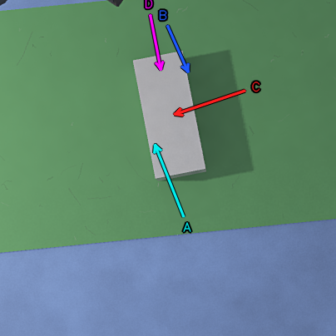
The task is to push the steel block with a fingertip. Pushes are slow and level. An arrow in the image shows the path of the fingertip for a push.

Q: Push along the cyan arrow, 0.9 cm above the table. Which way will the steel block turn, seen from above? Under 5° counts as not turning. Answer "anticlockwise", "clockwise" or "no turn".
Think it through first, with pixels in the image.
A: The push goes from (183, 216) to (155, 145).
In the image, it goes mostly up.
The center of mass is at (170, 116).
The push's line passes left of the center of mass.
Pushing up, left of the center of mass, turns it clockwise.
Answer: clockwise
